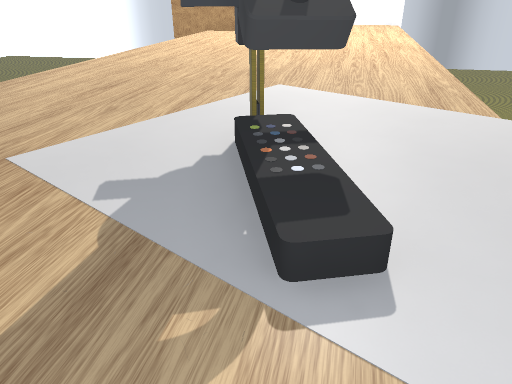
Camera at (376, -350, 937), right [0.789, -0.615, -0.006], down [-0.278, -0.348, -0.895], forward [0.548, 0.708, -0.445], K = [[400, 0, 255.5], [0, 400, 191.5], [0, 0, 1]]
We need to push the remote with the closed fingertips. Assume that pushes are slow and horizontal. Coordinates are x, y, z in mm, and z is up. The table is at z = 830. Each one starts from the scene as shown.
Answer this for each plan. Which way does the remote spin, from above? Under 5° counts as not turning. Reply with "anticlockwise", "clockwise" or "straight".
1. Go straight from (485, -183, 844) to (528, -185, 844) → straight
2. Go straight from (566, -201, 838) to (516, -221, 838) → clockwise
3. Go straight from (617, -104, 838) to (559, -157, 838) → anticlockwise
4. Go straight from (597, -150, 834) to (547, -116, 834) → anticlockwise
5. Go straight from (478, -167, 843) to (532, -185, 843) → straight
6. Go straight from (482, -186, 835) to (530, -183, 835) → straight
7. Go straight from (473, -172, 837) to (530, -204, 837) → anticlockwise
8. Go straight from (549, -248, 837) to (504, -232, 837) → clockwise
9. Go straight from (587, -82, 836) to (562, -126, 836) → straight
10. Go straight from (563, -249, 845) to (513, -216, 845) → clockwise
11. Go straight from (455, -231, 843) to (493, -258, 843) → anticlockwise
